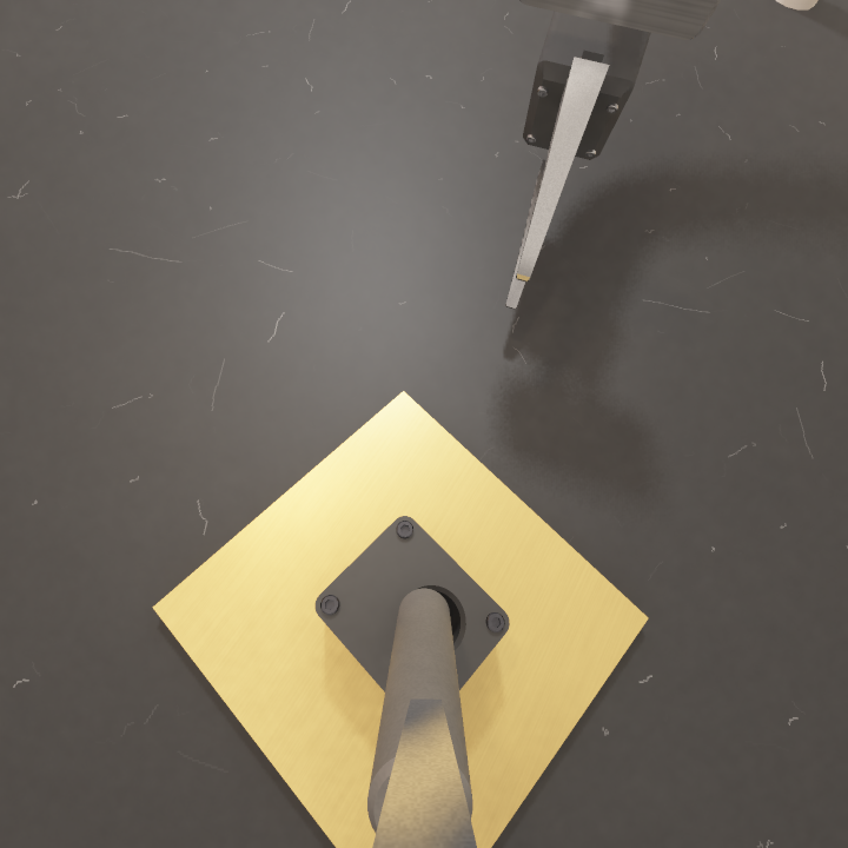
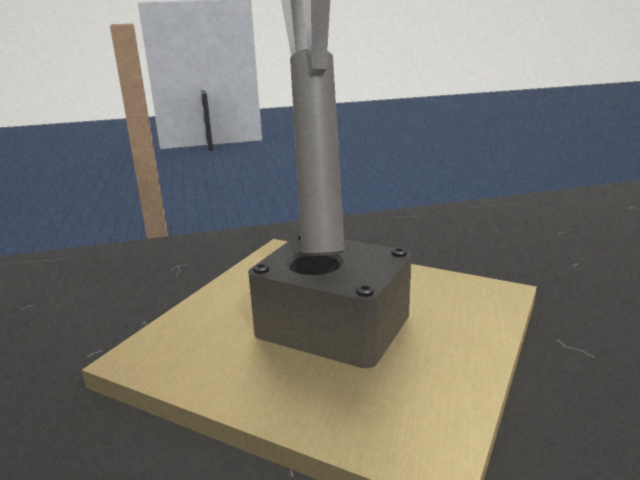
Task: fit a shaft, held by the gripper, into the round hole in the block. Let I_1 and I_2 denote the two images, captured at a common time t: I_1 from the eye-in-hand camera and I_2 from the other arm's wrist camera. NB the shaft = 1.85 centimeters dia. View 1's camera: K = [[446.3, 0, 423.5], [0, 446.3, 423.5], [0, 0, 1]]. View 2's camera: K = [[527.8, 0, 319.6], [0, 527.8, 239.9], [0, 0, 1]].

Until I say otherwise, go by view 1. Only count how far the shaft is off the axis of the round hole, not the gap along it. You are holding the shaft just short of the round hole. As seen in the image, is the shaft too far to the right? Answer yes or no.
No
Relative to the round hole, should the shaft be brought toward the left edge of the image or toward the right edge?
It should be brought toward the right edge.
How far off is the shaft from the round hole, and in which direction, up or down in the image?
3 mm up
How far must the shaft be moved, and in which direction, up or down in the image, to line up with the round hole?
3 mm down
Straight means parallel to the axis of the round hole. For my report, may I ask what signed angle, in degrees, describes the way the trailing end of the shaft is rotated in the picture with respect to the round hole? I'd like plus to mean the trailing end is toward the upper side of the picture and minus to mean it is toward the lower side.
-21°
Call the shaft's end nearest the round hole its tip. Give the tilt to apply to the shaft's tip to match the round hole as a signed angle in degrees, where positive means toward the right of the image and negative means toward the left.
-5°
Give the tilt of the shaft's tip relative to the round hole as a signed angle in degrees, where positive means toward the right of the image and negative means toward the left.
+5°
